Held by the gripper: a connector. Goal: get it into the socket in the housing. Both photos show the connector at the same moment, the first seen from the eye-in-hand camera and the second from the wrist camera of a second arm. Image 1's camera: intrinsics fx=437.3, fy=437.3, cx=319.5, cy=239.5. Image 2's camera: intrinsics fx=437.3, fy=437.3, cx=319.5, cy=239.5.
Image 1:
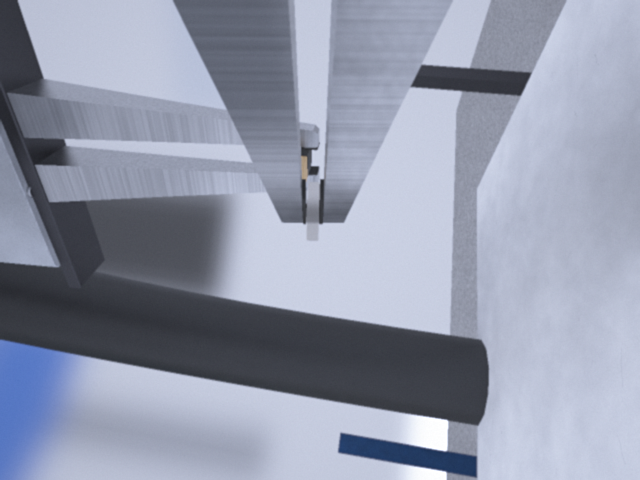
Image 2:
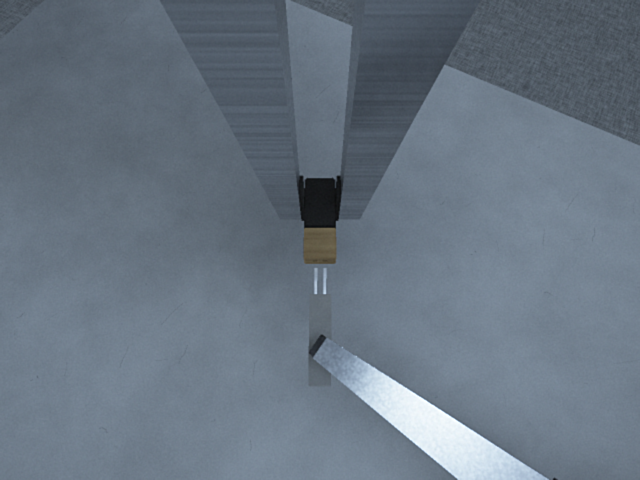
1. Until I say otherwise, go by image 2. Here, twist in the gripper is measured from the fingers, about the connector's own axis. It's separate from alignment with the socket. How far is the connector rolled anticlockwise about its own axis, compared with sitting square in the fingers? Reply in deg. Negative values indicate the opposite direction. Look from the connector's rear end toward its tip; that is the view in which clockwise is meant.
-1

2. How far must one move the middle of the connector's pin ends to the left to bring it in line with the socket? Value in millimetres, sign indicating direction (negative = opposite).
0

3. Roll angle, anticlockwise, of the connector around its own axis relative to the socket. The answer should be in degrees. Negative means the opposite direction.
-1

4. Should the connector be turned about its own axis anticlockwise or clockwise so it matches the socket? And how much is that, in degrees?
Anticlockwise, 1°

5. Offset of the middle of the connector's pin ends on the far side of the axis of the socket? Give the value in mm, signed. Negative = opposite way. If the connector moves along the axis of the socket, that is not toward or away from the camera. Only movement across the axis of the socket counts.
7

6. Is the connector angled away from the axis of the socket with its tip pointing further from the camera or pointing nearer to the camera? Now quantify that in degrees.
Nearer, 6°

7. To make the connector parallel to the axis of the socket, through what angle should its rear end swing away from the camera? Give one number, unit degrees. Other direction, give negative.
-6
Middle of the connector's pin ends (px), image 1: [314, 179]
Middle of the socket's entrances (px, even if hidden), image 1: [294, 178]
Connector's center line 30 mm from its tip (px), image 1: [312, 228]
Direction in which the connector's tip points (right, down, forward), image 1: [0.00, -0.57, 0.82]
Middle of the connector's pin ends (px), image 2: [320, 268]
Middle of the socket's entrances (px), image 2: [320, 261]
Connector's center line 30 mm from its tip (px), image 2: [319, 378]
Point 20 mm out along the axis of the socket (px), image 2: [320, 336]
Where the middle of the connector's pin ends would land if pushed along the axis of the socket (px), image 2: [320, 267]
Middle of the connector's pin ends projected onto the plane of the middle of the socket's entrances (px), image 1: [314, 179]
